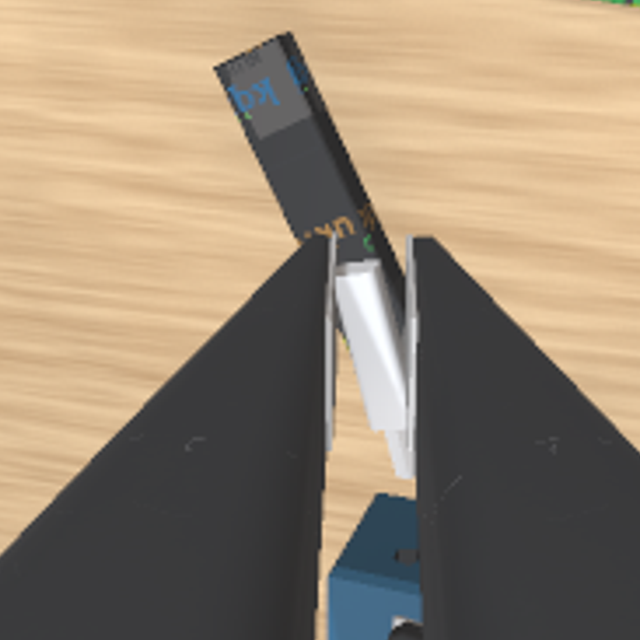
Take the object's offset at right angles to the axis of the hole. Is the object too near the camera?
No
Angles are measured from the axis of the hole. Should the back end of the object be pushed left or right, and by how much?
Right, 14°
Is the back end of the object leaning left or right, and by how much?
Left, 14°
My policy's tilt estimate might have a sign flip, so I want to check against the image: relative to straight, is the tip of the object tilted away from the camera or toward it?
The tip is tilted toward the camera.
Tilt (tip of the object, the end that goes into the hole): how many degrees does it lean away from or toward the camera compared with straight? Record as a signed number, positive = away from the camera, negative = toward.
-3°
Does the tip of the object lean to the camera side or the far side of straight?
It leans to the camera side, by 3°.
